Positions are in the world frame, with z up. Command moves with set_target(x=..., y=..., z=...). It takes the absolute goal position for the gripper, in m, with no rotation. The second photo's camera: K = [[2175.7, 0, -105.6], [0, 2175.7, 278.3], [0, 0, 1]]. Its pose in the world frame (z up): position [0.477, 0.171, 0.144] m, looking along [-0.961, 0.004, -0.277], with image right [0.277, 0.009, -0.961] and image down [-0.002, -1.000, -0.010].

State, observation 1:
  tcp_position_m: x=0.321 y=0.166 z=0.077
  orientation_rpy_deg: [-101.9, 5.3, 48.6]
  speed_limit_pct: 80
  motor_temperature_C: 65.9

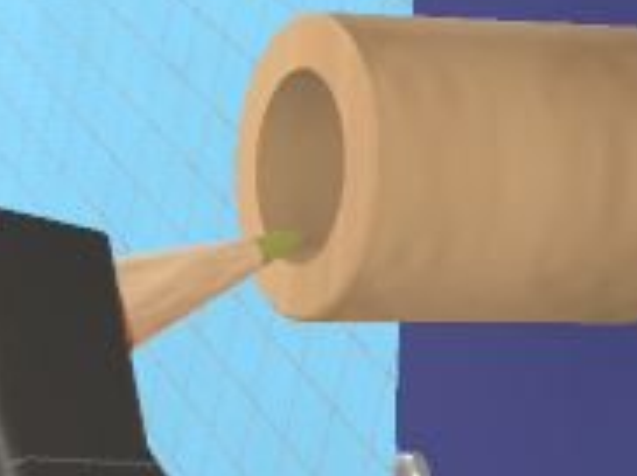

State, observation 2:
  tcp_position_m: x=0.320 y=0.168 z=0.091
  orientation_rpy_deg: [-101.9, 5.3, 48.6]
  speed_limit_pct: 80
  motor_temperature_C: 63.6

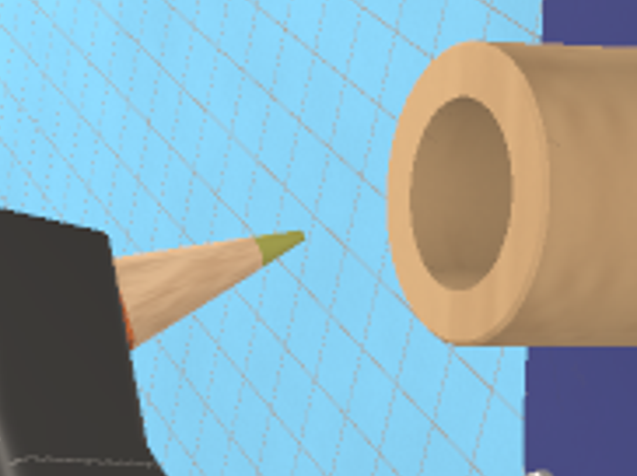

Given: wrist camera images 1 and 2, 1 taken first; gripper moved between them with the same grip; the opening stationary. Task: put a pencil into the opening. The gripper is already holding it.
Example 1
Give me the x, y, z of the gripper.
x=0.320 y=0.168 z=0.091
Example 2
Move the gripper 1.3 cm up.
set_target(x=0.320, y=0.168, z=0.104)
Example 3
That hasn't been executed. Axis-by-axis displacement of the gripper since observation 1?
x=-0.001 y=0.002 z=0.014
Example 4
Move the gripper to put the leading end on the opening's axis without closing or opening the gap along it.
set_target(x=0.317, y=0.172, z=0.091)
